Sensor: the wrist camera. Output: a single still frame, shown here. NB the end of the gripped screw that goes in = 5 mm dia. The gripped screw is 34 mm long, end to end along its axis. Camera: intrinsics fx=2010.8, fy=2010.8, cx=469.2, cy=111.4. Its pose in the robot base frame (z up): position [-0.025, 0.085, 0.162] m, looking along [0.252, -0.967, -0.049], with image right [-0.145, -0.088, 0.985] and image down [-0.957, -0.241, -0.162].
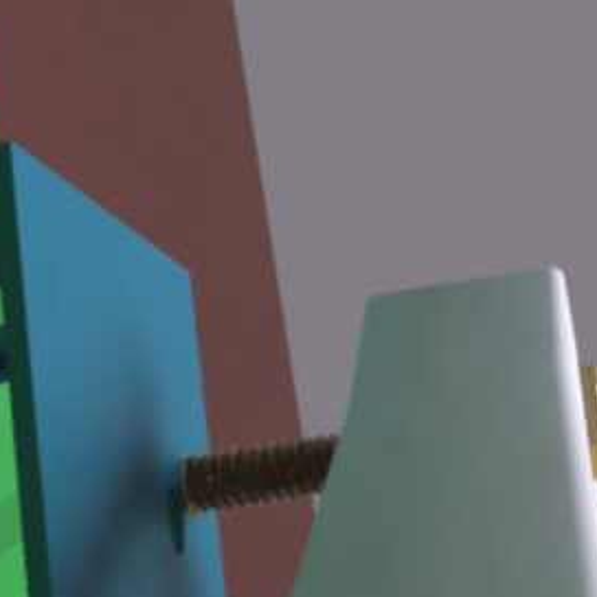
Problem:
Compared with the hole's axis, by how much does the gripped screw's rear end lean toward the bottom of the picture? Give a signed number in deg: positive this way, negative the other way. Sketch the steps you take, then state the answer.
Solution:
Tip at (185, 486)
30 mm back along its center line: (557, 427)
If it were straight, that would be at (557, 427)
The difference has a component of 0.0 px toward the bottom of the picture
At about 12.84 px/mm, that's 0.0 / 12.84 = 0.0 mm
Its rear end leans asin(0.0 / 30) = 0° that way
=> 0

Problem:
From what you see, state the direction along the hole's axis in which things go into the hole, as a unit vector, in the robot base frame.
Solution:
[0.00, 0.00, -1.00]

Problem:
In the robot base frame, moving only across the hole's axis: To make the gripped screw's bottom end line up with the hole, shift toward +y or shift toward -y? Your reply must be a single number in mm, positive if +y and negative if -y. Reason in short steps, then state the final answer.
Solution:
Move toward the bottom of the picture ≈ 2.5 mm, along [-1.00, -0.09, 0.00]
Move further from the camera ≈ -4.2 mm, along [0.09, -1.00, 0.00]
y: 2.5 × -0.09 + -4.2 × -1.0 = 4.0 mm
=> 4.0

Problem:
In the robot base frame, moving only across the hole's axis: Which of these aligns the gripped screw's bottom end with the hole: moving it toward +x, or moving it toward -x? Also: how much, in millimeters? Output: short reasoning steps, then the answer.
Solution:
Move toward the bottom of the picture ≈ 2.5 mm, along [-1.00, -0.09, 0.00]
Move further from the camera ≈ -4.2 mm, along [0.09, -1.00, 0.00]
x: 2.5 × -1.0 + -4.2 × 0.09 = -2.9 mm
=> -x, 2.9 mm

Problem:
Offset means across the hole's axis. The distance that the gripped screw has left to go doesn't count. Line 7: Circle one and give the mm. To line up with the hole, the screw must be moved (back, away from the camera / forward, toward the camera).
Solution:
Forward, toward the camera, 4.2 mm

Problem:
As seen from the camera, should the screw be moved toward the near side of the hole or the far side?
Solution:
near

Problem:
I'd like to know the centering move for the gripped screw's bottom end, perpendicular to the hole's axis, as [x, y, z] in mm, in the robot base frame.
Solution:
[-2.9, 4.0, 0.0]

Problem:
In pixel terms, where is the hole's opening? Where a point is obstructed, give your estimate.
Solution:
(176, 520)

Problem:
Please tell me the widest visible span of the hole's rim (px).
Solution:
68 px

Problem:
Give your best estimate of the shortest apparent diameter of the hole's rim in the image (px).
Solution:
15 px

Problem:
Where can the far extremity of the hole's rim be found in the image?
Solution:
(183, 519)

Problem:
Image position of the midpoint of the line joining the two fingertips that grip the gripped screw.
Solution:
(486, 412)

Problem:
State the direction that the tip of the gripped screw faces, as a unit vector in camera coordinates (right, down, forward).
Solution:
[-0.99, 0.16, 0.05]

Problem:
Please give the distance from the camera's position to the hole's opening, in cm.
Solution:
16.0 cm

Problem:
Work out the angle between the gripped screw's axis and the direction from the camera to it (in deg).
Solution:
78°

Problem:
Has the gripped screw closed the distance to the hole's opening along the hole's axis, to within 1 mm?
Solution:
Yes

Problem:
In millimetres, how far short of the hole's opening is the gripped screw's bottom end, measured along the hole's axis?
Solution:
0.1 mm

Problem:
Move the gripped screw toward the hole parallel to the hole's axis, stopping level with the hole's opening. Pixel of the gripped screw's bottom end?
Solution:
(183, 486)
